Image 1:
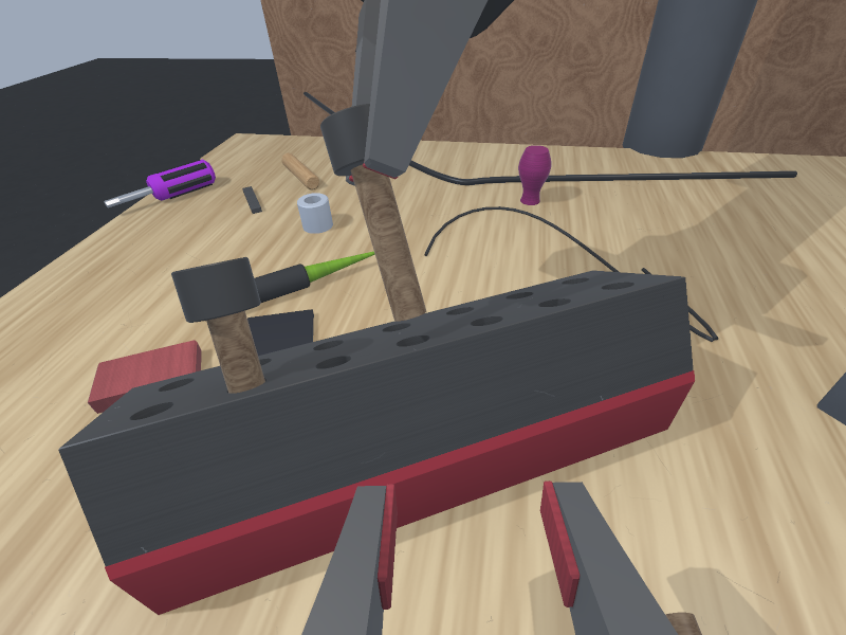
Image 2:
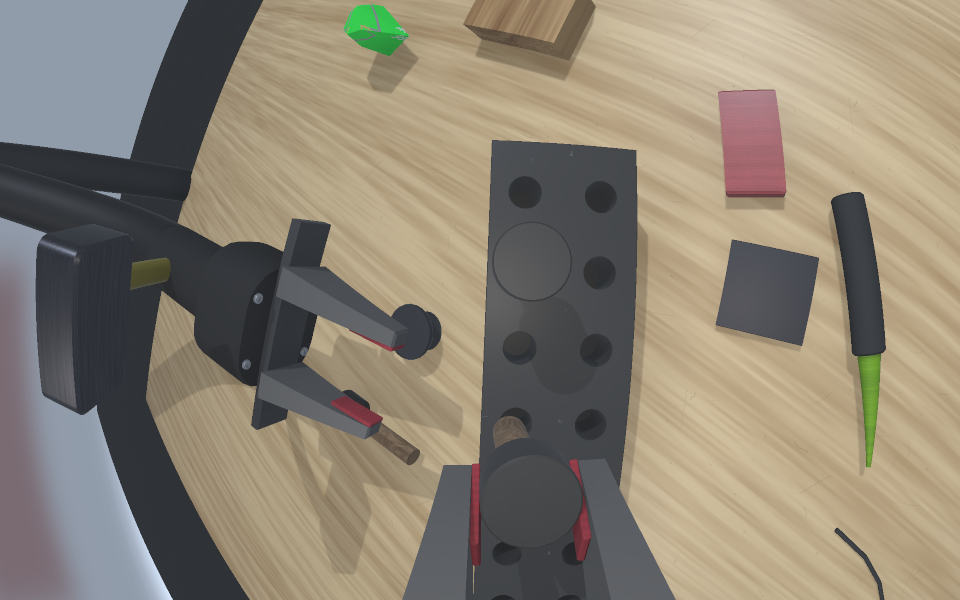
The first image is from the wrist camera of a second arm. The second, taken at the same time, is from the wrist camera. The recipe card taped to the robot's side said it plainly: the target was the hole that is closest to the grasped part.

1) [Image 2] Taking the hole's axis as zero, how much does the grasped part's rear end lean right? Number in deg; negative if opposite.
3
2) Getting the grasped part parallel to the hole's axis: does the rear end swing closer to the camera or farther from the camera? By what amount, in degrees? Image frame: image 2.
3° farther
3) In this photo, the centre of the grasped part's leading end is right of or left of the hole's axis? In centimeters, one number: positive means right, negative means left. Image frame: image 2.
-0.27
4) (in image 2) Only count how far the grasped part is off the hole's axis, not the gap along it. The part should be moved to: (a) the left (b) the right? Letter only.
b
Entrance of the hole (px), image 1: [413, 340]
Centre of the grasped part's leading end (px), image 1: [410, 315]
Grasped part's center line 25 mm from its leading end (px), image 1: [390, 244]
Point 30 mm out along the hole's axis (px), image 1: [395, 257]
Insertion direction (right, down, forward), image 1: [0.20, 0.96, 0.20]
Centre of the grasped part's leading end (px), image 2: [509, 431]
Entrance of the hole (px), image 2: [515, 423]
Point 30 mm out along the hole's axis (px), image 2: [520, 450]
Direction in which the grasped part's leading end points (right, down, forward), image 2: [-0.01, 0.05, 1.00]
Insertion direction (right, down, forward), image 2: [0.03, -0.01, 1.00]
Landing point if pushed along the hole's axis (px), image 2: [508, 424]
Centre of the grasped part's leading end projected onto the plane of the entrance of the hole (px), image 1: [416, 342]
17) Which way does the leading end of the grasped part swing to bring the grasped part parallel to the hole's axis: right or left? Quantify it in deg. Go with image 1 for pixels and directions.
4° left
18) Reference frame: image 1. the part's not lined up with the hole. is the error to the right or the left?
to the right
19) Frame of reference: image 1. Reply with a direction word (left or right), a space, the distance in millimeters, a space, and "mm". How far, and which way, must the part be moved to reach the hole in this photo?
left 0.9 mm
